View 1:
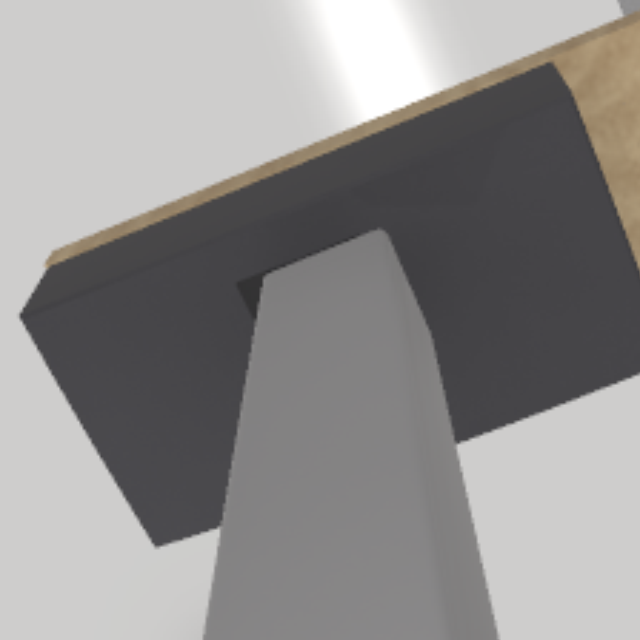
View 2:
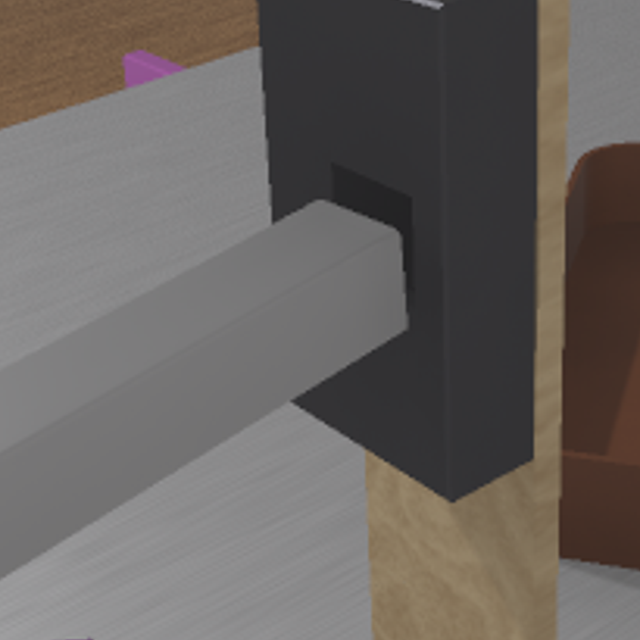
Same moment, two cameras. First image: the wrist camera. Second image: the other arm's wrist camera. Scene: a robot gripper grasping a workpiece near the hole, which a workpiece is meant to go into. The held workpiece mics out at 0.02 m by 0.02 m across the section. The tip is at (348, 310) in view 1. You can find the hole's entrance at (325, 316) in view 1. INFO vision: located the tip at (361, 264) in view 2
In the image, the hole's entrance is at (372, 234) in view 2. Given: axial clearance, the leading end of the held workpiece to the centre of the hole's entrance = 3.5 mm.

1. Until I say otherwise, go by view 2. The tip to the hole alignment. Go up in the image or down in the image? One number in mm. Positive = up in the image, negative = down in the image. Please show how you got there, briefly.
Tip at (361, 264), hole at (372, 234)
Gap along the axis ≈ 3.5 mm
Pushed straight in, it lands at (377, 257)
Its miss has a component of 23.7 px down in the image
Scale that way ≈ 5.78 px/mm
Offset = 23.7 / 5.78 = 4.1 mm
Answer: 4.1
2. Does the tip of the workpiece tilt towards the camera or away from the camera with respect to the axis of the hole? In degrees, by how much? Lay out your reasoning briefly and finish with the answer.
If it were straight, the workpiece would be seen about 56° from end-on
It's seen about 54° from end-on
Its tail end leans 56 - 54 = 2° towards the camera, so its tip points away from the camera
Answer: Away, 2°
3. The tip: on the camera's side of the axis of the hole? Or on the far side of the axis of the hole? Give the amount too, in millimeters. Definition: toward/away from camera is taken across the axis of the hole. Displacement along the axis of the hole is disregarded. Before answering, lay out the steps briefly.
View 2: tip at (361, 264), hole at (372, 234)
View 1: tip at (348, 310), hole at (325, 316)
Let g be the gap along the axis, d the offset away from view 2's camera, and s the offset downward in view 2
s ≈ 4.1 mm
In view 2 it looks 3.7 mm out along the axis: 0.82 g + 0.58 d - 0.01 s = 3.7
In view 1 it looks 3.3 mm across the axis (right is positive): 0.87 d + 0.49 s = 3.3
Solving: g = 3.5 mm, d = 1.5 mm
Answer: Far side, 1.5 mm
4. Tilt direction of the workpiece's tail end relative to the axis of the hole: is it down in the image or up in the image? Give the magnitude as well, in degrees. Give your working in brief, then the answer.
Tip at (361, 264)
50 mm back along its center line: (136, 393)
If it were straight, that would be at (119, 367)
The difference has a component of 31.0 px down in the image
At about 6.39 px/mm, that's 31.0 / 6.39 = 4.9 mm
Its tail end leans asin(4.9 / 50) = 6° that way, so its tip points up in the image
Answer: Down, 6°
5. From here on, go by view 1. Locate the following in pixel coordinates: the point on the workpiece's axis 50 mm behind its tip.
(354, 454)
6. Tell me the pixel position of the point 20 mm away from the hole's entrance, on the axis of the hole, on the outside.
(321, 376)
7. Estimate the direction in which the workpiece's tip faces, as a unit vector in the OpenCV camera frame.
[-0.02, -0.20, 0.98]
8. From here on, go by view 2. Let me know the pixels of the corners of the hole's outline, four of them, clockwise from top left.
(331, 161), (412, 197), (414, 308), (336, 267)
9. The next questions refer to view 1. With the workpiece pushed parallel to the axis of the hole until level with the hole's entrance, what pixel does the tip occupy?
(348, 300)
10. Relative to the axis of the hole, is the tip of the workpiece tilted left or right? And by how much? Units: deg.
Left, 1°
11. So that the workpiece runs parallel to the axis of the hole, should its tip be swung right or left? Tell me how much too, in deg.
Right, 1°
